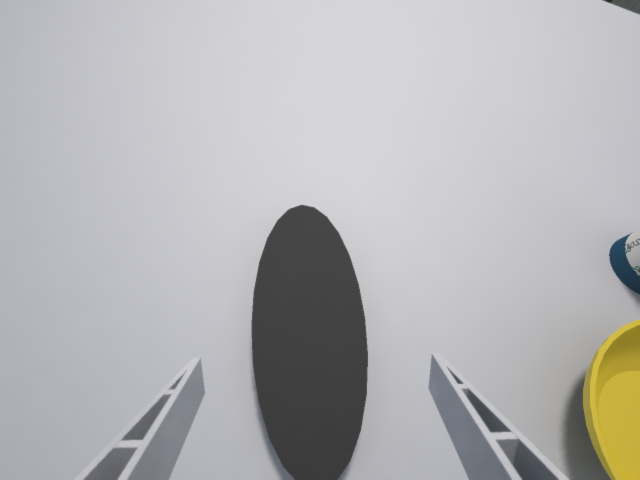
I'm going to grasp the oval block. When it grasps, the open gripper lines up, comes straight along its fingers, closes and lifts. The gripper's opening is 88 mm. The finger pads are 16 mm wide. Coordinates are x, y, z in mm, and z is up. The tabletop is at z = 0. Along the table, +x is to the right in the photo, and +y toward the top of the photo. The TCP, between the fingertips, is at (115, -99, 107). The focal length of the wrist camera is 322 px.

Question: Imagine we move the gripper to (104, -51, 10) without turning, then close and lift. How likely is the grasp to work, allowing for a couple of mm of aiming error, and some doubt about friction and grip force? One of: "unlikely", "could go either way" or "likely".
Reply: could go either way
